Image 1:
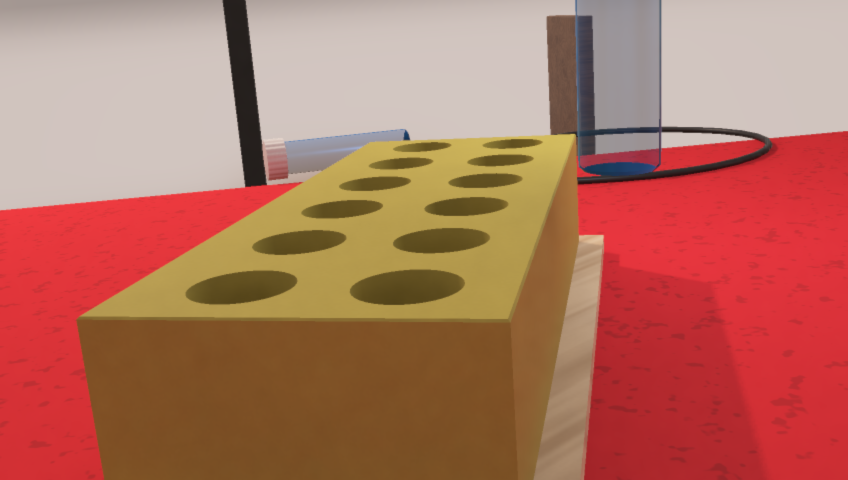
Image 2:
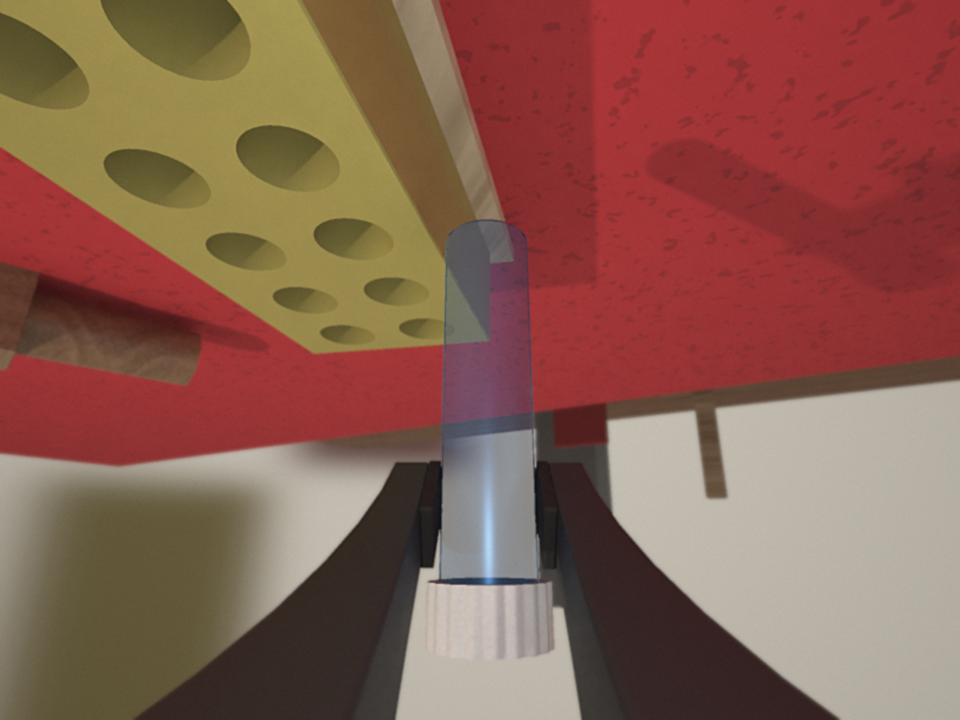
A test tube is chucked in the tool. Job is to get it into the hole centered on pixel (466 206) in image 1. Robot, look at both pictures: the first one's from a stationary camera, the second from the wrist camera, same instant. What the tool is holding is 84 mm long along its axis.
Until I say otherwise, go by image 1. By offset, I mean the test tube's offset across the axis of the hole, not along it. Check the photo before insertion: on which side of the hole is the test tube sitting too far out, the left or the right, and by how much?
The right, 36 mm
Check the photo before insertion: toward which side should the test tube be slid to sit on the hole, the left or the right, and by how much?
The left, 36 mm
